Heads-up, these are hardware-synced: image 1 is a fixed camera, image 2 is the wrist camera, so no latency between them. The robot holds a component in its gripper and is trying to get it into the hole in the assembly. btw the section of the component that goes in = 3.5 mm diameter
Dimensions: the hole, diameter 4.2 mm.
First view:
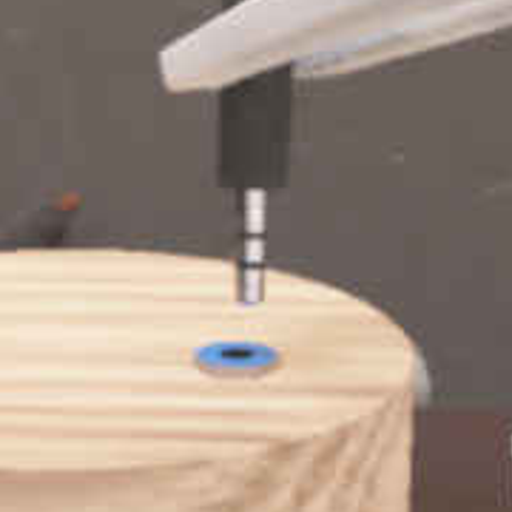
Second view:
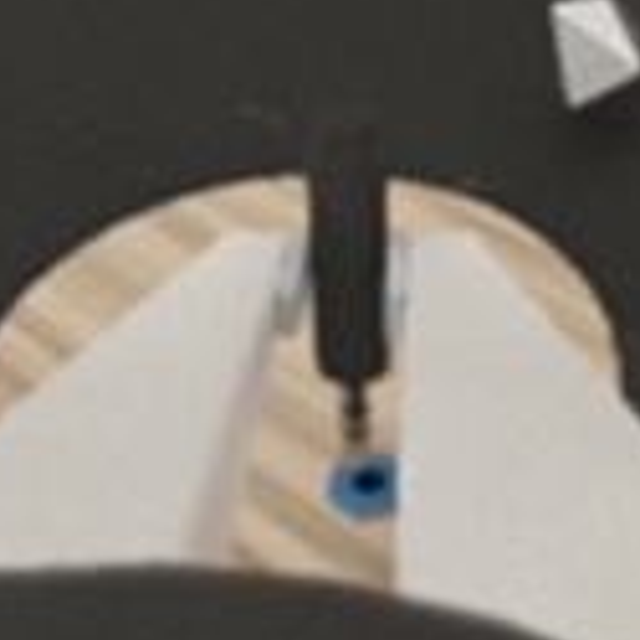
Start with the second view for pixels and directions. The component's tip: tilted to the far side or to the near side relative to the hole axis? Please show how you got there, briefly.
Tip at [356, 457]
30 mm back along its center line: [349, 242]
If it were straight, that would be at [326, 255]
The difference has a component of 10.2 px to the far side
At about 6.37 px/mm, that's 10.2 / 6.37 = 1.6 mm
Its back end leans asin(1.6 / 30) = 3° that way, so its tip points to the near side
Answer: near side
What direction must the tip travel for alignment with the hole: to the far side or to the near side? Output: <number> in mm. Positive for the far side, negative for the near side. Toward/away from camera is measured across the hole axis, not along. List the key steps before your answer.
The second view: tip at [356, 457], hole at [368, 481]
The first view: tip at [248, 303], hole at [236, 354]
Let g be the gap along the axis, d the offset away from the second view's camera, and s the offset to the right in the second view
s ≈ -1.0 mm
In the second view it looks 2.8 mm out along the axis: 0.68 g + 0.74 d = 2.8
In the first view it looks 5.9 mm out along the axis: 0.95 g + 0.21 d + 0.23 s = 5.9
Solving: g = 7.0 mm, d = -2.7 mm
Answer: 2.7
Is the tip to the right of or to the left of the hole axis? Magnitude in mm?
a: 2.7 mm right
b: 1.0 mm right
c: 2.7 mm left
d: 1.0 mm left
d
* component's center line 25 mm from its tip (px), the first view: [255, 88]
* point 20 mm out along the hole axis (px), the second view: [350, 357]
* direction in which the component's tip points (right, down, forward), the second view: [0.00, 0.84, 0.54]
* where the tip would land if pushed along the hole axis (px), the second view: [362, 499]
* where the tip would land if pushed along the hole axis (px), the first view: [248, 360]
